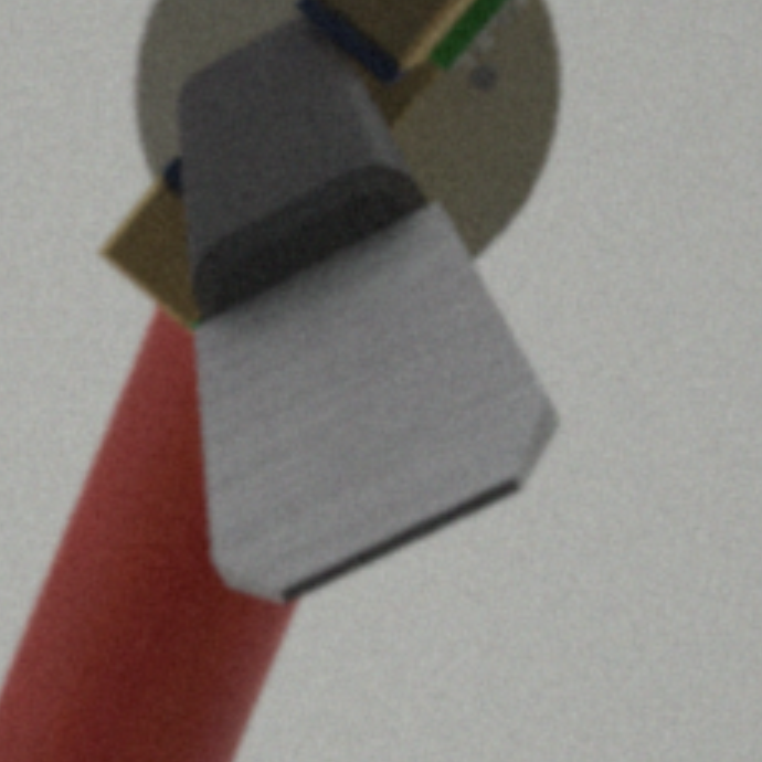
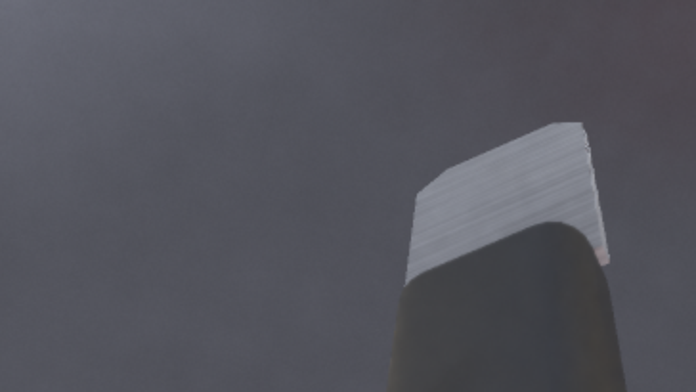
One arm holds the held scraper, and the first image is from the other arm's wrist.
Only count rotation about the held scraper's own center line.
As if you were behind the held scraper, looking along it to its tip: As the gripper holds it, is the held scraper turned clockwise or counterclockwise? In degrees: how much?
counterclockwise, 22.9 degrees
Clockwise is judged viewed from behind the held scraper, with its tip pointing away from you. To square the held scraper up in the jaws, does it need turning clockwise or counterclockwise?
clockwise
